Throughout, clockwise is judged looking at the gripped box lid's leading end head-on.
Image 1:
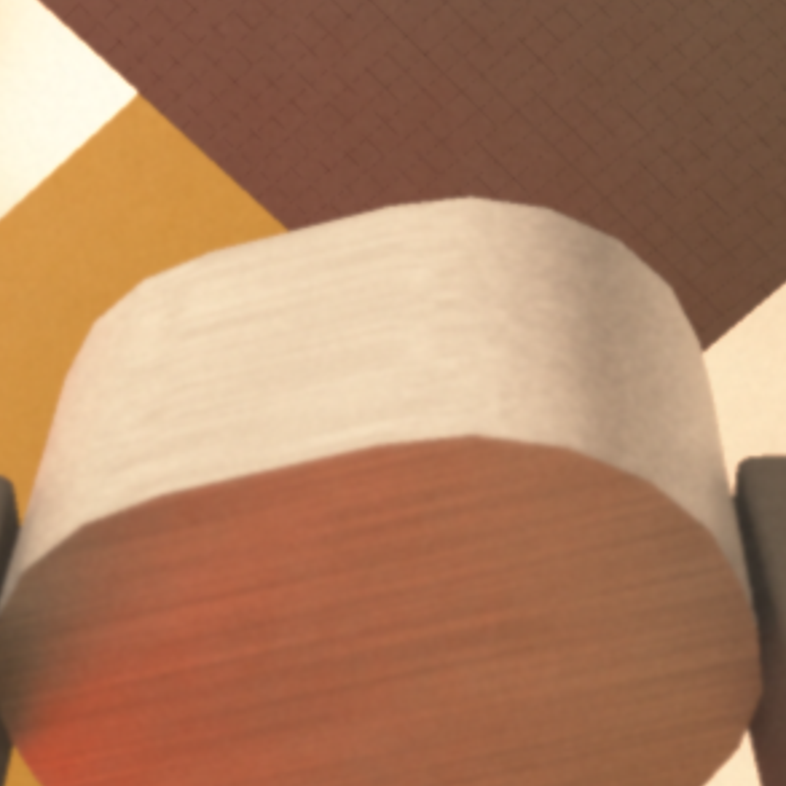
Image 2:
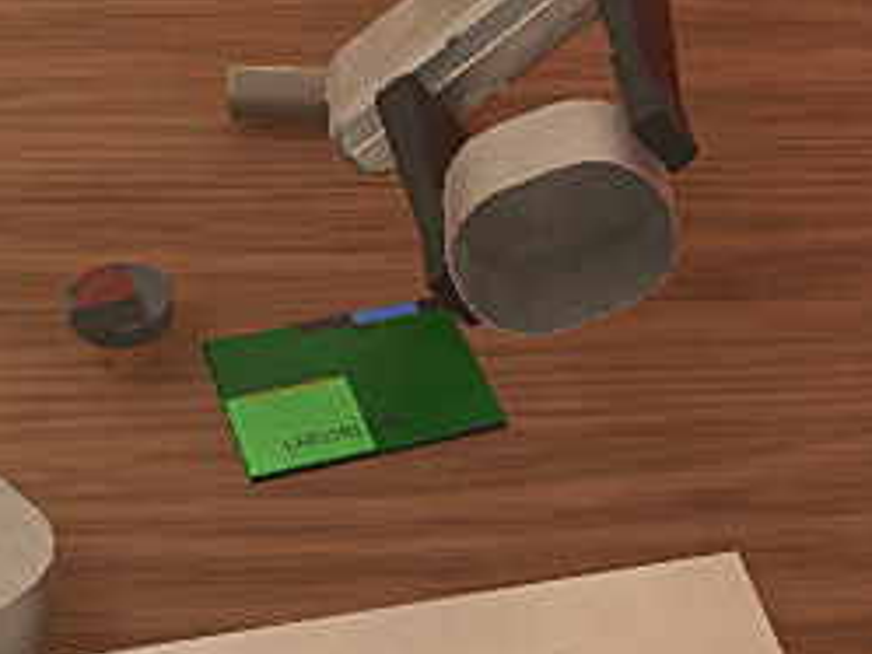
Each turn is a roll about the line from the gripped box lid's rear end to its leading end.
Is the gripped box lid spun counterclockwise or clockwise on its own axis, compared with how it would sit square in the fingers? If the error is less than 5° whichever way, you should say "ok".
clockwise
